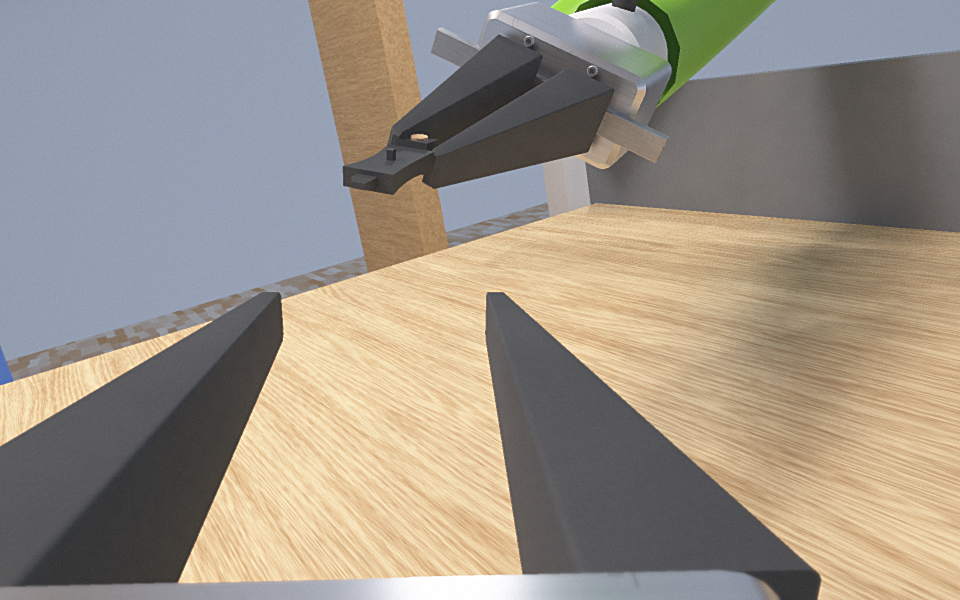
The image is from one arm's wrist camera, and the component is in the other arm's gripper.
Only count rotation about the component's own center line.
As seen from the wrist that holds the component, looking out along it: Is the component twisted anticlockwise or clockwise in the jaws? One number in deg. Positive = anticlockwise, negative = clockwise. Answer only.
-17
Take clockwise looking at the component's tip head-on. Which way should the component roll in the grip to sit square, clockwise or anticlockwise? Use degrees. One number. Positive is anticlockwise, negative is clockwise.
-17
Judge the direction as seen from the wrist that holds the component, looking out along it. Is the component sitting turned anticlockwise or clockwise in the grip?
Clockwise
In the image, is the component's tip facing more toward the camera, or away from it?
Toward
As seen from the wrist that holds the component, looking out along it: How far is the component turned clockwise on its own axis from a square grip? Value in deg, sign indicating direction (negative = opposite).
17
